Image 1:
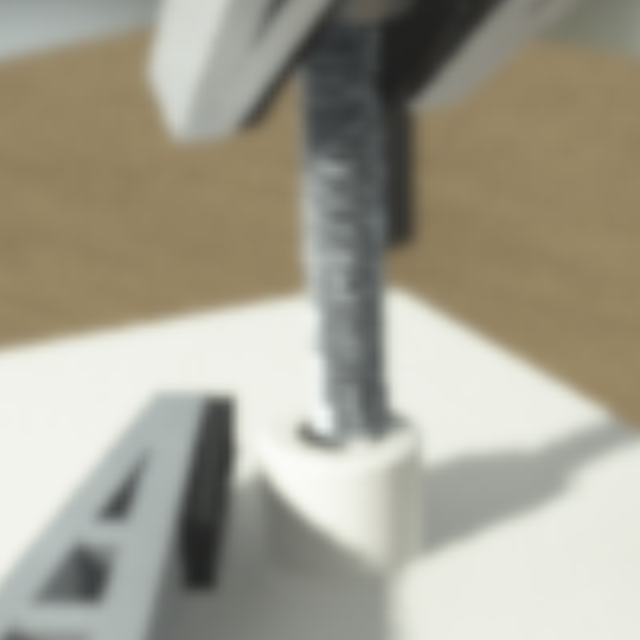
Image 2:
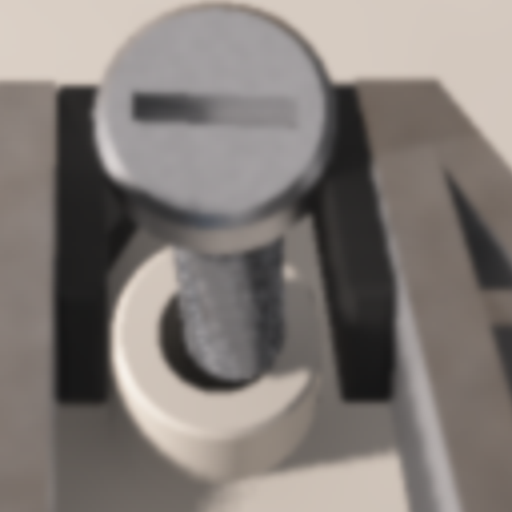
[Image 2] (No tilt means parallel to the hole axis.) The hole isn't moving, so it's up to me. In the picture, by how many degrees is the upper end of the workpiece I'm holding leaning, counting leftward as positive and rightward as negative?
2.8°

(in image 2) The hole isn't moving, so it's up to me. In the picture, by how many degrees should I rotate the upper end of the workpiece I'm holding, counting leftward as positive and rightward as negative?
-2.8°

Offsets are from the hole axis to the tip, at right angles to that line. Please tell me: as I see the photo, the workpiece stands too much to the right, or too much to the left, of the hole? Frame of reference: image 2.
Too much to the right

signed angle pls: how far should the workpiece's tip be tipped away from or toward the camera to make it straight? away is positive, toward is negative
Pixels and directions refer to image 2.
-2.6°

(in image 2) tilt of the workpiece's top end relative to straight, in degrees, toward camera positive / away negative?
+2.6°

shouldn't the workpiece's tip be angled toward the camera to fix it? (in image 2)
yes
